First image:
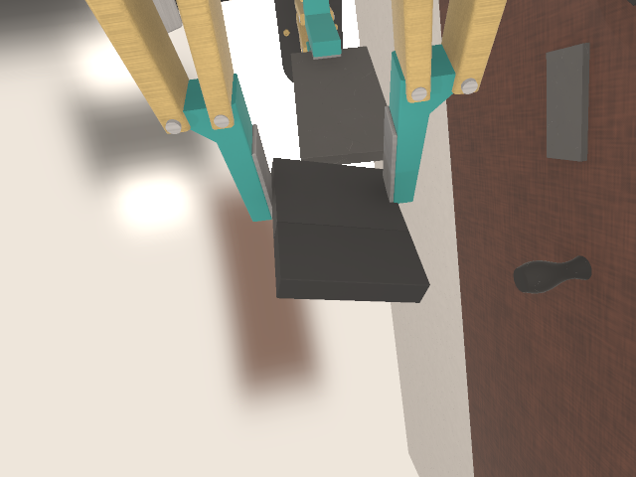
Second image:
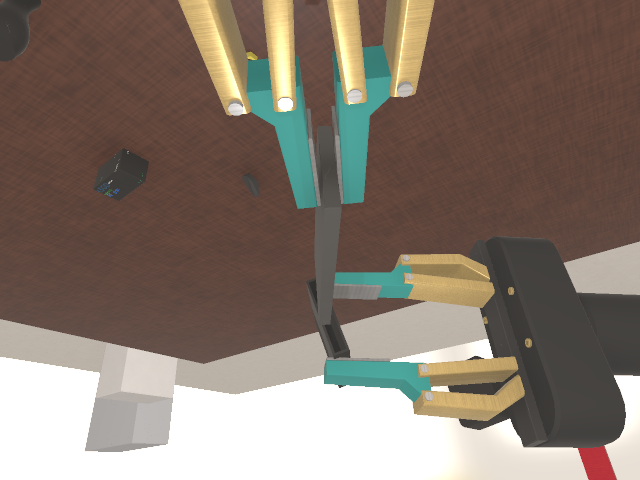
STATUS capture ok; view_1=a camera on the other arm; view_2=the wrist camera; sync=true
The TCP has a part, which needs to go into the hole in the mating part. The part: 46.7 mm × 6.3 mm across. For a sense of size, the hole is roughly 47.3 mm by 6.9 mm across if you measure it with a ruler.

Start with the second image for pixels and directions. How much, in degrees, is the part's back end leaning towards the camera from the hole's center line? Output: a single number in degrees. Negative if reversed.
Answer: -1

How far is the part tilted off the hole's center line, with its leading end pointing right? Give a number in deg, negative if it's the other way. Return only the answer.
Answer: -6

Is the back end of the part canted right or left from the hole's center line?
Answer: right

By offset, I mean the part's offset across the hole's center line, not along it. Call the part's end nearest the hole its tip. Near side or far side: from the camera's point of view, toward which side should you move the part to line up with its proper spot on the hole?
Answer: Near side

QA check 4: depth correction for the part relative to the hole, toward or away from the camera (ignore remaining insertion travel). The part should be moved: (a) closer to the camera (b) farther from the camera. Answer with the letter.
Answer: a

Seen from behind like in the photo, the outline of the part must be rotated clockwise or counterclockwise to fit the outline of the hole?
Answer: counterclockwise

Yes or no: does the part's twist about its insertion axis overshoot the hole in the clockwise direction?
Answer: Yes

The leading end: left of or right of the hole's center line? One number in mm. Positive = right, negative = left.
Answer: -0.2
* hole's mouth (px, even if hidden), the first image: (328, 172)
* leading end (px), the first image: (351, 158)
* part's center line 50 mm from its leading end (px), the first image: (338, 98)
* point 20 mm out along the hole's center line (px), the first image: (322, 148)
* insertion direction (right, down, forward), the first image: [0.11, 0.68, -0.72]
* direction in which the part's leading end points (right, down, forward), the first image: [0.09, 0.76, -0.64]
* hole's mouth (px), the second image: (326, 313)
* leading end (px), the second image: (321, 287)
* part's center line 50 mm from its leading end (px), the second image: (324, 237)
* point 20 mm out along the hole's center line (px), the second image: (324, 298)
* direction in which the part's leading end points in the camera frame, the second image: [-0.02, 0.61, 0.80]
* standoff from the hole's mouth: 10.1 mm
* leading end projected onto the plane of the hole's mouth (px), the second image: (323, 295)
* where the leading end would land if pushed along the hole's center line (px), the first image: (354, 171)

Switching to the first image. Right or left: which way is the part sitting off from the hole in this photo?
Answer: right

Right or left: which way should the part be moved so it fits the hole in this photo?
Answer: left
